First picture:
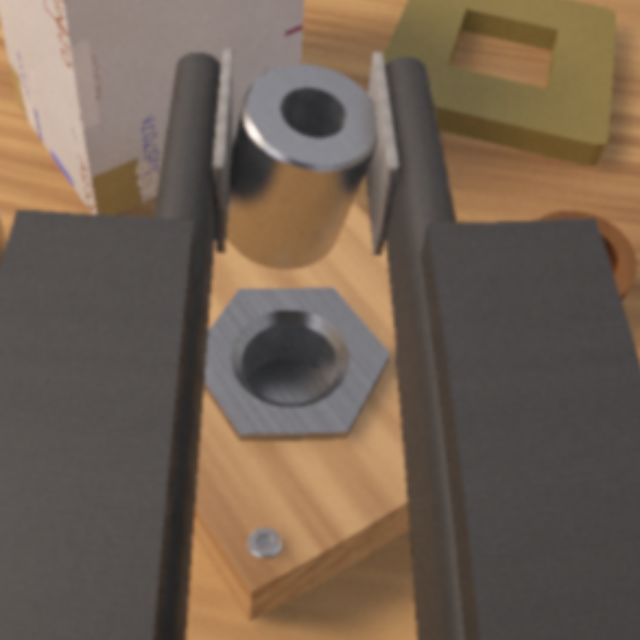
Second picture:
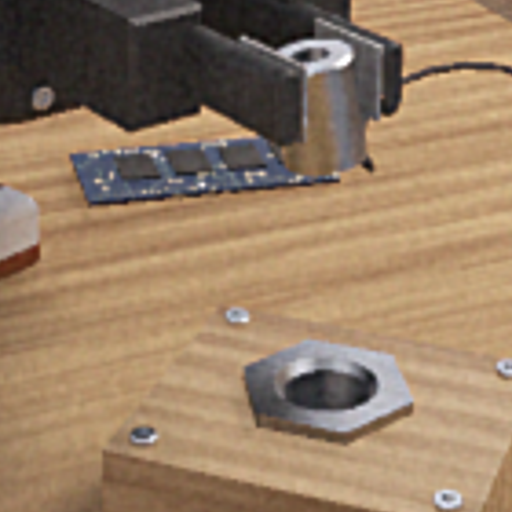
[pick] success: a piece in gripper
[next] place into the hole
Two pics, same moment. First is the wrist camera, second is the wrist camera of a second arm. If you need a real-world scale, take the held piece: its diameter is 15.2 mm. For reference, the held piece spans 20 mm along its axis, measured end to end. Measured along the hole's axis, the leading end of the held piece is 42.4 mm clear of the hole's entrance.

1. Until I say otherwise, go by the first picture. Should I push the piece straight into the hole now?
Not yet. Tilt the piece's back end 9° left and 5° to the far side, pivoting on its leading end. Shift the piece 2.8 mm right and 5.7 mm to the far side. Then guide it straight in.
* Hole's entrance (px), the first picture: (290, 357)
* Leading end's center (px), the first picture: (279, 217)
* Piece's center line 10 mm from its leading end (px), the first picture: (295, 168)
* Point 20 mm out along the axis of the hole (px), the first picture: (296, 287)
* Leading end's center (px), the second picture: (326, 157)
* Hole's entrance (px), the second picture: (326, 383)
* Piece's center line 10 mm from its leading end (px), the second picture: (318, 106)
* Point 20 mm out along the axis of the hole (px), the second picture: (329, 285)
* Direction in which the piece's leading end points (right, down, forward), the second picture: [0.16, 0.92, 0.36]
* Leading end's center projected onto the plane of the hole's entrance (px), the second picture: (320, 365)
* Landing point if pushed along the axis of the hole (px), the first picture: (270, 385)

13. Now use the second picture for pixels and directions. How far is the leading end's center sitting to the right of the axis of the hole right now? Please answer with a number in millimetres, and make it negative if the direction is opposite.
-1.2

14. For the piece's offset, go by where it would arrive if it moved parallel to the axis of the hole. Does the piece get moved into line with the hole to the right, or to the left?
right
